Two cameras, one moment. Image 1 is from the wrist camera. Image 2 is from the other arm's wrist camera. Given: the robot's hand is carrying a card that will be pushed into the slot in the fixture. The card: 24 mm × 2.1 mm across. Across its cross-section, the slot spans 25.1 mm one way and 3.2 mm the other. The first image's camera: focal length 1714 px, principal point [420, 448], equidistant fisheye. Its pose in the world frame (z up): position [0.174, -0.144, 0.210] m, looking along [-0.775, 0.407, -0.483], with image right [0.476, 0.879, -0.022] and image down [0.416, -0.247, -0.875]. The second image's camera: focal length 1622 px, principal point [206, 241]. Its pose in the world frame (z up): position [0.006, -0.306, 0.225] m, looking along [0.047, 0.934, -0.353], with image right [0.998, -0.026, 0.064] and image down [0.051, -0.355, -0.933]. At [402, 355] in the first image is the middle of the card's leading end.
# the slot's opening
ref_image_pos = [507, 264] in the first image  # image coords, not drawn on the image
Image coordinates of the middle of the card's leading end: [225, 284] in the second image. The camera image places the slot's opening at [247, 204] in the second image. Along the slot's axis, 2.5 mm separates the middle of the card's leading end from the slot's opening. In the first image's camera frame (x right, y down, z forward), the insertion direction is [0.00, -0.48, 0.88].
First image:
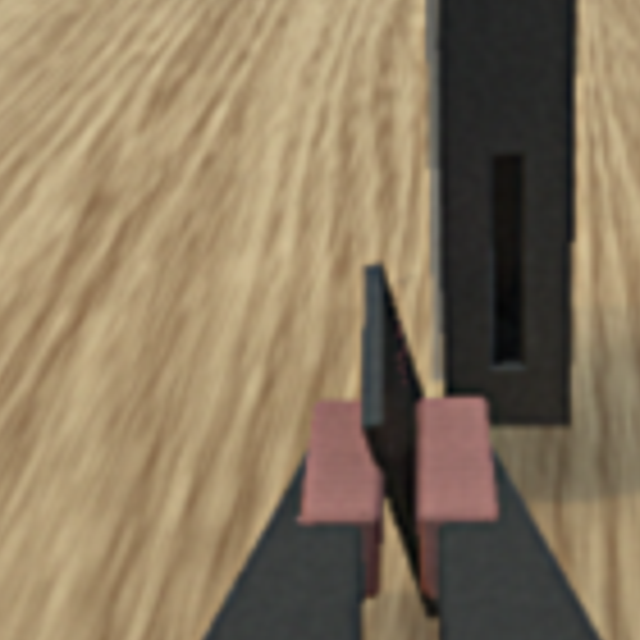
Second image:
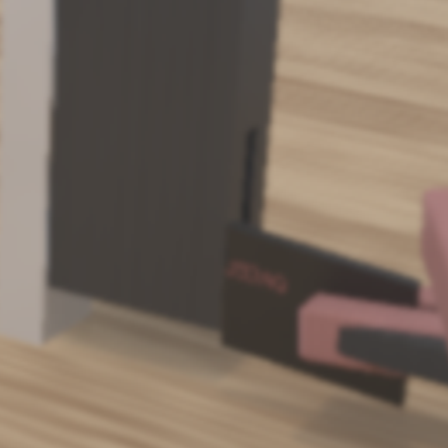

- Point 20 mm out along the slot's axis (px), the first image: [516, 342]
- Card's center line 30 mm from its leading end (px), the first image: [405, 513]
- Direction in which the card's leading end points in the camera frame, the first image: [-0.02, -0.55, 0.83]
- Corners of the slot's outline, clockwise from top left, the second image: [248, 133], [256, 129], [245, 272], [237, 277]
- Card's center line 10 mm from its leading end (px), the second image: [282, 302]
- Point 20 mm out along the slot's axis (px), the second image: [359, 229]
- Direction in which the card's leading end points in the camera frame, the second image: [-0.89, -0.29, 0.36]
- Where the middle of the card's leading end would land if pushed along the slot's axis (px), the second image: [211, 280]
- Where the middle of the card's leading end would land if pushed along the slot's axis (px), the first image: [403, 345]
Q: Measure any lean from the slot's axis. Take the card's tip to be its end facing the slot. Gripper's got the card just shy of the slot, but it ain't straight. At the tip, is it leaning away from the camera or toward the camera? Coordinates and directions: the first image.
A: Toward
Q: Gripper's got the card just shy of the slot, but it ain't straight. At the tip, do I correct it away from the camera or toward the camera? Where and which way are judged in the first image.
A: Away
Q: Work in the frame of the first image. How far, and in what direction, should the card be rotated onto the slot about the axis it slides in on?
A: 13.9 degrees clockwise
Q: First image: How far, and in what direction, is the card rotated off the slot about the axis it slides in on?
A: 13.9 degrees counterclockwise
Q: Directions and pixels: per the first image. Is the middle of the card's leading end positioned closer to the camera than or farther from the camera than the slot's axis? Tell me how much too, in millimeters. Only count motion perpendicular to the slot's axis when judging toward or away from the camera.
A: Farther, 9.3 mm
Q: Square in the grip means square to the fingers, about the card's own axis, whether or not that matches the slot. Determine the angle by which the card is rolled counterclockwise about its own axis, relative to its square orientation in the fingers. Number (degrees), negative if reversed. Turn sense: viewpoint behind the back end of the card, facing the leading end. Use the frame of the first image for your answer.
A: 13.9
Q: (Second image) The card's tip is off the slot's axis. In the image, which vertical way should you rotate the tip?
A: Down
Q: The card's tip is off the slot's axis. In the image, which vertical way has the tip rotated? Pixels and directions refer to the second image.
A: Up
